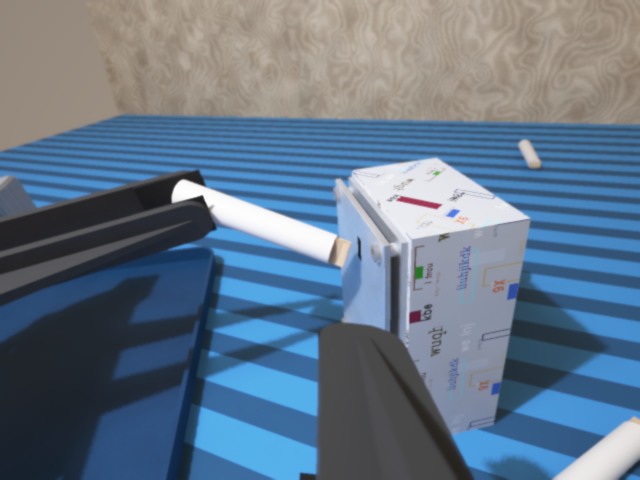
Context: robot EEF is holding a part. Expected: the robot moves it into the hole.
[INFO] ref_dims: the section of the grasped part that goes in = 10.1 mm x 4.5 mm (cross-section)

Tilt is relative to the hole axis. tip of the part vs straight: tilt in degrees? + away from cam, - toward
-18°

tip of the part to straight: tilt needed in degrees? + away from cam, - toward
+18°

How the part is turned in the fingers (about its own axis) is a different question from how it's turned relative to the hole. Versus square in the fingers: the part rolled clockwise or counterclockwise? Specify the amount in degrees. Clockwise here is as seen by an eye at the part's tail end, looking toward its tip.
counterclockwise, 18°

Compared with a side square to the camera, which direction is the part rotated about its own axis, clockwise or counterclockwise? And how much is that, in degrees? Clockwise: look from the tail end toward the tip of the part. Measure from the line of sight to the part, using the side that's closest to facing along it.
clockwise, 22°

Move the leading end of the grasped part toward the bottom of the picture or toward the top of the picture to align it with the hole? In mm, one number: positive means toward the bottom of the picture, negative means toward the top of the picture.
-1.7

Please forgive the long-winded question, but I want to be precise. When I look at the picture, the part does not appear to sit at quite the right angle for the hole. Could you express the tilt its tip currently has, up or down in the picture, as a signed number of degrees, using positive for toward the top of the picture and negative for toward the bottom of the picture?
-30°

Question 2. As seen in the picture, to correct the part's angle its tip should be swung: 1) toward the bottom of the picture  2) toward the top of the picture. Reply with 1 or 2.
2
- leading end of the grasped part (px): (347, 254)
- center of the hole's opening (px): (359, 248)
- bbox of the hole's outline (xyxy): [357, 235, 361, 261]
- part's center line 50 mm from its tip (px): (238, 215)
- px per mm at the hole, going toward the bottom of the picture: 2.4
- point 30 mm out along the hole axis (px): (288, 260)
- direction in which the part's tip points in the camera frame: [0.93, 0.34, -0.17]
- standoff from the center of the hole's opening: 6.1 mm
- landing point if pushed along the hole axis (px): (361, 252)
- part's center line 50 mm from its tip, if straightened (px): (225, 276)
